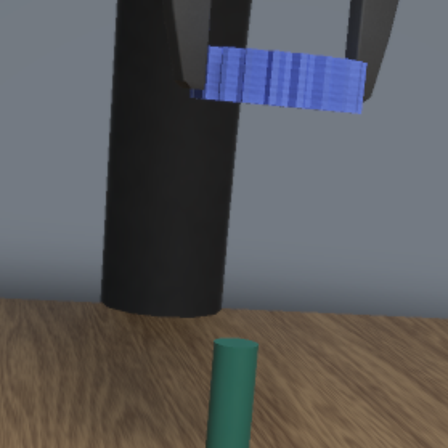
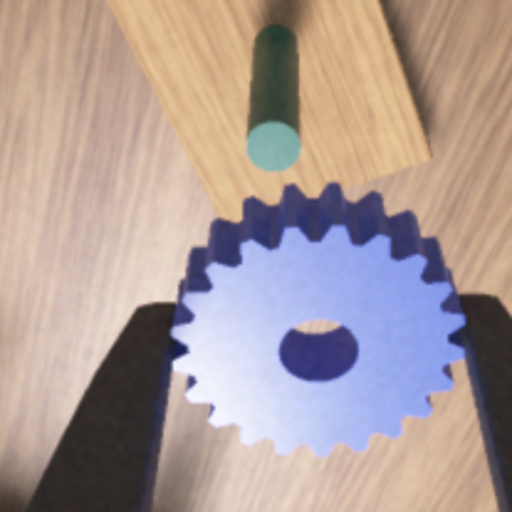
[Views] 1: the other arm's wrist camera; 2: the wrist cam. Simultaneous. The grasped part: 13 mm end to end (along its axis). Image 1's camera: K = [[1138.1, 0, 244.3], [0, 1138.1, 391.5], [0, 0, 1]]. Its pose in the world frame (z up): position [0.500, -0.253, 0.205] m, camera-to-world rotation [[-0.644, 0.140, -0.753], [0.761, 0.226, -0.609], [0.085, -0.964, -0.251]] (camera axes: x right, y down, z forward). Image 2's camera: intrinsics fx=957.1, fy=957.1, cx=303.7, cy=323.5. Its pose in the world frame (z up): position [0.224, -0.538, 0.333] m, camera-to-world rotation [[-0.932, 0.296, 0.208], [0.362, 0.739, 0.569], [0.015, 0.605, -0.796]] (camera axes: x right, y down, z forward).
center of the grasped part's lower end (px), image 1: (275, 105)
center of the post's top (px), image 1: (236, 342)
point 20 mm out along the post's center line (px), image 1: (242, 270)
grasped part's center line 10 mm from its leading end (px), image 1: (279, 67)
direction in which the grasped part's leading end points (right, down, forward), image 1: [-0.09, 0.97, 0.24]
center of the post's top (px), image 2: (273, 147)
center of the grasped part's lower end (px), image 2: (315, 303)
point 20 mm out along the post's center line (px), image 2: (272, 192)
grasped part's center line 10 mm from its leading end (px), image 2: (318, 340)
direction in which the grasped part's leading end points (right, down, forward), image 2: [-0.03, -0.60, 0.80]
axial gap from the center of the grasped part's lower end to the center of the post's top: 63.9 mm
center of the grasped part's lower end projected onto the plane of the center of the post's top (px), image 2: (308, 132)
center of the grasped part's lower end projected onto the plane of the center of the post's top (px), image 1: (254, 339)
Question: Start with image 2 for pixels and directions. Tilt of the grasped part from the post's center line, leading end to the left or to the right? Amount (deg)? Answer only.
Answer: 1 deg left
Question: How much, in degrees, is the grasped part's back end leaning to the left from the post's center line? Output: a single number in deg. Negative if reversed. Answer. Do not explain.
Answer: -1
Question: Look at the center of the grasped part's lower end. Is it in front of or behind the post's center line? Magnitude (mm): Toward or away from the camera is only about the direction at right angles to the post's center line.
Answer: 3.6 mm in front
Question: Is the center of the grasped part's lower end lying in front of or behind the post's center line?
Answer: in front
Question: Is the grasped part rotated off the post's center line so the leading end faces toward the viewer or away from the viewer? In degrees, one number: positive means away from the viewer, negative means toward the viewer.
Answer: 0
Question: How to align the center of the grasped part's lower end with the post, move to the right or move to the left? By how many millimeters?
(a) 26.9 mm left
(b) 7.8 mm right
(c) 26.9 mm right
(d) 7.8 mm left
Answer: d
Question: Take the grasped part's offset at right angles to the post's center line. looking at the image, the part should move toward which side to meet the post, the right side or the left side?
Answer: the left side
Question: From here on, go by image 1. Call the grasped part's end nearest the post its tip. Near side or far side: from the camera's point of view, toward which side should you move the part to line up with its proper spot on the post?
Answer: Near side
